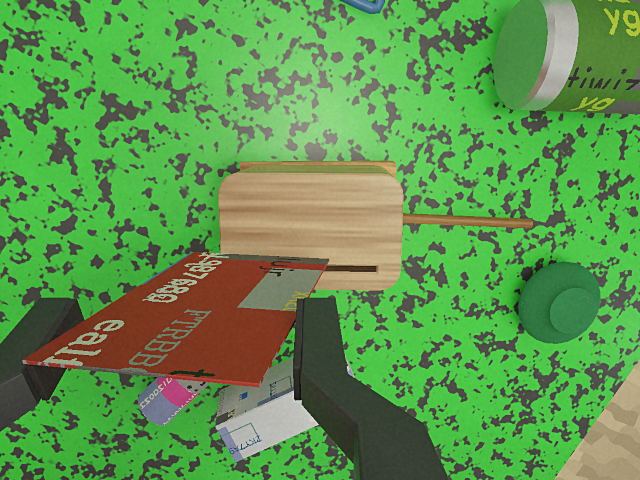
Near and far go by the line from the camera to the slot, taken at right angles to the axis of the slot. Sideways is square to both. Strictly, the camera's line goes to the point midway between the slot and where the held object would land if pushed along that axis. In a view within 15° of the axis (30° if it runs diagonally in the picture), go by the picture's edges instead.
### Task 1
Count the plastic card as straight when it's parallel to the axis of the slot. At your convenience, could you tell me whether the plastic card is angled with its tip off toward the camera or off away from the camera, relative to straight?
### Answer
Toward

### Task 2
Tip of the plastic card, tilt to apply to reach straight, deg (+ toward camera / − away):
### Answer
-5°

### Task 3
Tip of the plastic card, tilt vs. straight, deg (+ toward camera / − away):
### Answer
5°

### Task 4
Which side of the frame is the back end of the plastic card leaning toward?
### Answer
Left

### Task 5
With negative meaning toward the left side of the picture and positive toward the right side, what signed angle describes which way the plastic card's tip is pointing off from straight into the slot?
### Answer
+5°

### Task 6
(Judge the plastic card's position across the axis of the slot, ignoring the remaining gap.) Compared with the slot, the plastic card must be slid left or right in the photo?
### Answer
Right

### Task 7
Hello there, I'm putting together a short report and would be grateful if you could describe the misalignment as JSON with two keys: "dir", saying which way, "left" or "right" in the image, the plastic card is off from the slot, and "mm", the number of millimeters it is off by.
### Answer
{"dir": "left", "mm": 19}
